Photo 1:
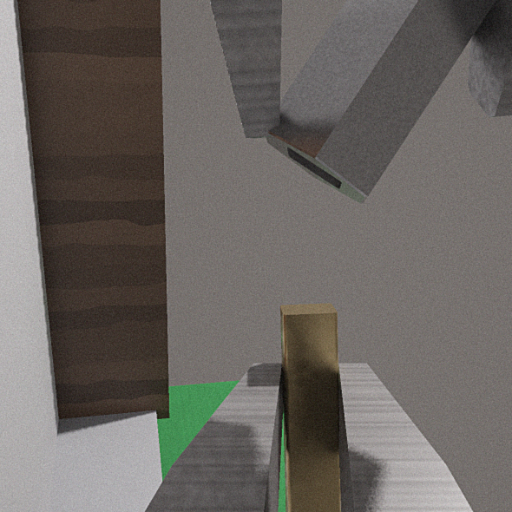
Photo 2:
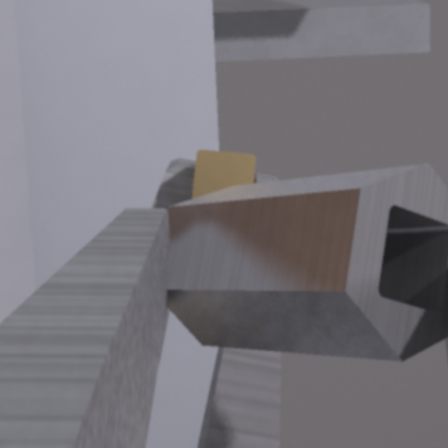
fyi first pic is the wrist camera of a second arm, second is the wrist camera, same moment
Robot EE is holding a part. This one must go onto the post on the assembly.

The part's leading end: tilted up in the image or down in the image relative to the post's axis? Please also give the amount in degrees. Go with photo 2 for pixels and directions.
down, 1 deg
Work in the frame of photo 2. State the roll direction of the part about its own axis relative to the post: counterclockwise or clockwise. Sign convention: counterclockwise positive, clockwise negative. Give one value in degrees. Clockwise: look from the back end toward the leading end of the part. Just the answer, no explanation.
-8
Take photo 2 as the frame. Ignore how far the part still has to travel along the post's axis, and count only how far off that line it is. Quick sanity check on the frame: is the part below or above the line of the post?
Below
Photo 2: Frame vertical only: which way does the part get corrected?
Toward the top
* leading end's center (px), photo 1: (314, 168)
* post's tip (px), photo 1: (308, 308)
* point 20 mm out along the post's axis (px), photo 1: (305, 196)
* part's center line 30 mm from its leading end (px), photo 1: (418, 10)
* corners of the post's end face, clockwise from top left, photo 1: (280, 305), (331, 303), (338, 312), (283, 315)
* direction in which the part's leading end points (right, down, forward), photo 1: [-0.55, 0.84, -0.02]
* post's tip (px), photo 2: (223, 181)
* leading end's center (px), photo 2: (216, 263)
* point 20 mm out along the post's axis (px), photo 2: (224, 170)
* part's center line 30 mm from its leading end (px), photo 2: (368, 260)
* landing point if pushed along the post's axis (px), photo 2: (217, 263)
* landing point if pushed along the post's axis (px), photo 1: (317, 323)
